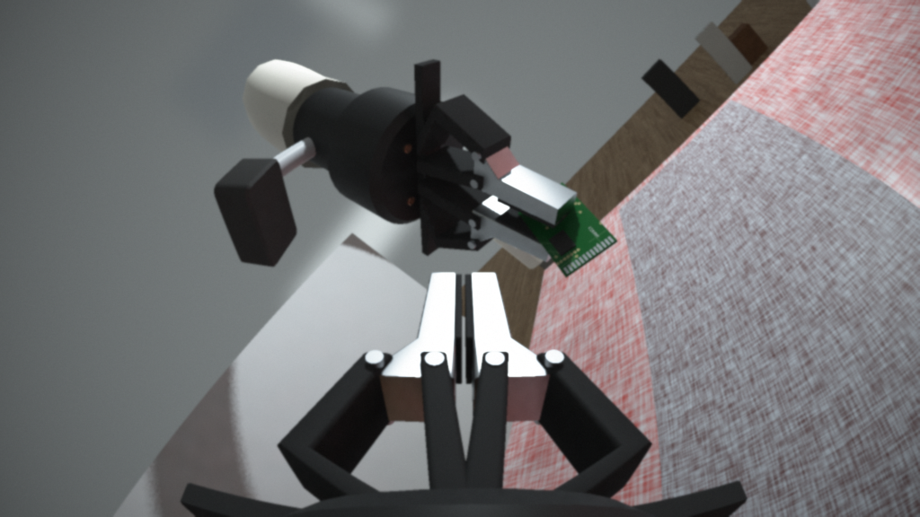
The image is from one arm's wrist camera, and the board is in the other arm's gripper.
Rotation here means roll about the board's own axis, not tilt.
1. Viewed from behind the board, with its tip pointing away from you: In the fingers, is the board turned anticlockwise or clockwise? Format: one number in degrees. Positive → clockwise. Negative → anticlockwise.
31.6
